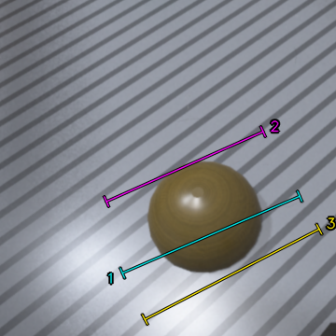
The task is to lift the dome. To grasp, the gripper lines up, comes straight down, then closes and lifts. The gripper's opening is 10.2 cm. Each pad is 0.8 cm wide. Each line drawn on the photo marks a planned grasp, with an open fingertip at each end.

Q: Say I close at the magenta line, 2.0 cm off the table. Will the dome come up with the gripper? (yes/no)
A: no
